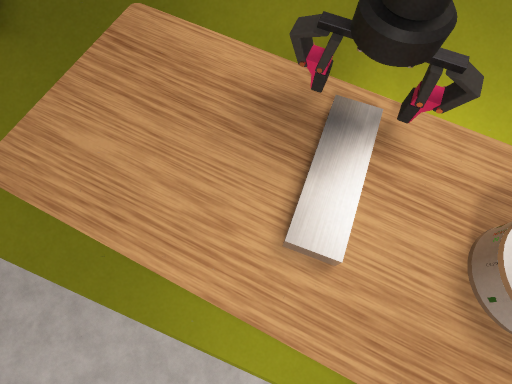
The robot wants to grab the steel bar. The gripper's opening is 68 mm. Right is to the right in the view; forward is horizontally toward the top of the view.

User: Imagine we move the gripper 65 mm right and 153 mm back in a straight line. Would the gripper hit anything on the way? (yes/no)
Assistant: yes
